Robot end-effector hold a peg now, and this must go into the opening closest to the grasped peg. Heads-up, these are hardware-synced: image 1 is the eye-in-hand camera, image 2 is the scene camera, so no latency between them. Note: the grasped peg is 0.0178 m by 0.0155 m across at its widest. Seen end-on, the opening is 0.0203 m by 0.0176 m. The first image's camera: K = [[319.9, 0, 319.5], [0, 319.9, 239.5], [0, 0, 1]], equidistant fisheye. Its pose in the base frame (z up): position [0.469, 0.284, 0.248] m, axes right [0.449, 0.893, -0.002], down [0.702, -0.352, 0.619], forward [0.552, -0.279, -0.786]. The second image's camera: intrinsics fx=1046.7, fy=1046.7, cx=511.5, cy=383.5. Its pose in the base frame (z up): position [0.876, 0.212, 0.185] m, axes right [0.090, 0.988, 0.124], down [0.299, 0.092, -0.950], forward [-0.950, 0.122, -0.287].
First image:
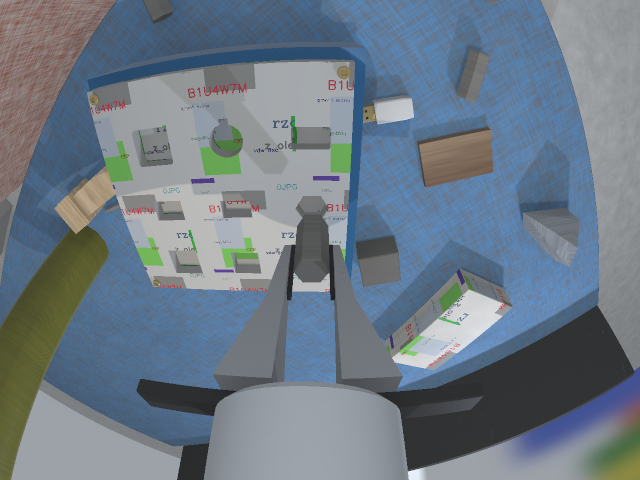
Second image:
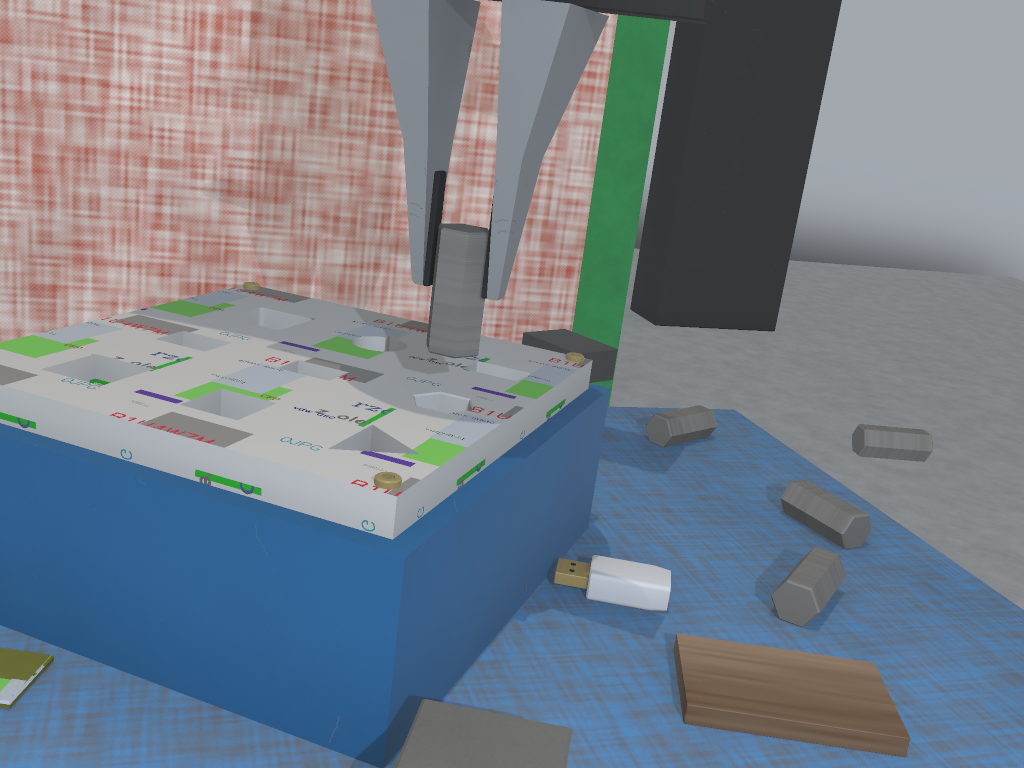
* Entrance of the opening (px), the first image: [311, 208]
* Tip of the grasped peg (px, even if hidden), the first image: [312, 225]
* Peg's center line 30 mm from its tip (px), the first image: [311, 260]
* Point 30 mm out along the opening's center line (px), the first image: [310, 238]
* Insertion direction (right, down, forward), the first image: [0.00, -0.62, 0.79]
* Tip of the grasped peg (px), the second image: [451, 350]
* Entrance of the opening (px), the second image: [443, 402]
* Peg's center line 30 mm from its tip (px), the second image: [462, 255]
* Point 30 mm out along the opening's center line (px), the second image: [453, 310]
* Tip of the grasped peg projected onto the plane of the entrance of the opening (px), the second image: [446, 403]
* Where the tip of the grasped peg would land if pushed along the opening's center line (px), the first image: [313, 209]
